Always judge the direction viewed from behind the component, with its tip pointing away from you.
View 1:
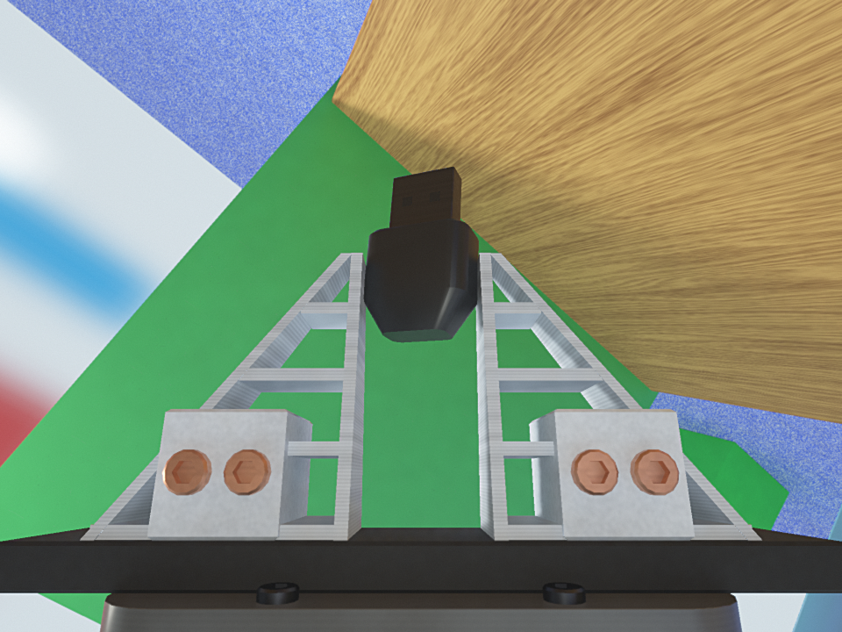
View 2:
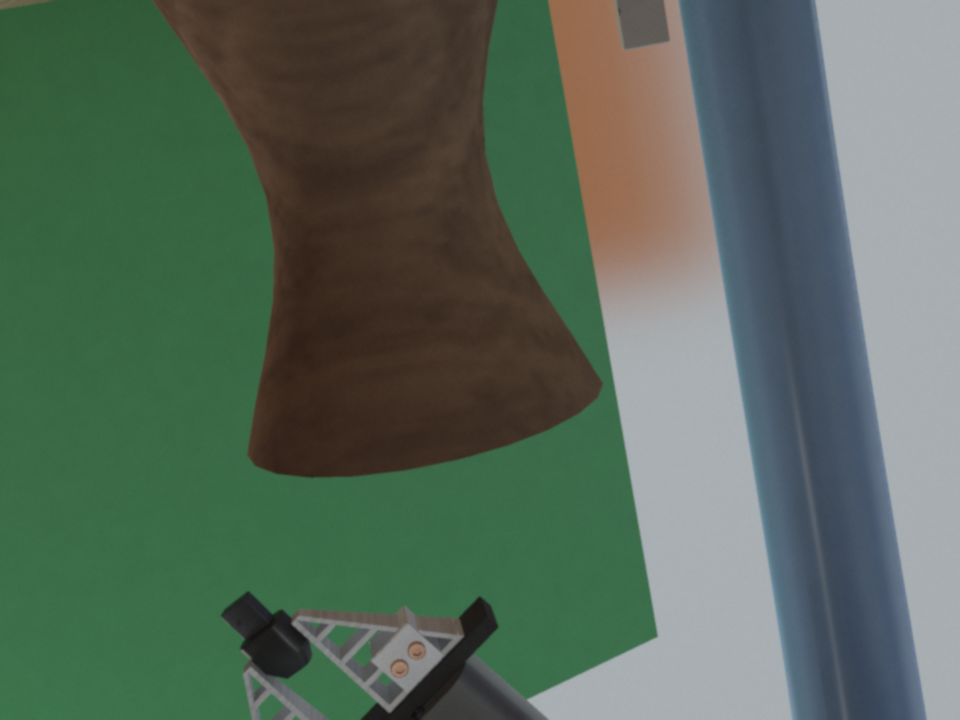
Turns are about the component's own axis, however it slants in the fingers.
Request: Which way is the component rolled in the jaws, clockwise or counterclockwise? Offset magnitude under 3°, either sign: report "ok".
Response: counterclockwise
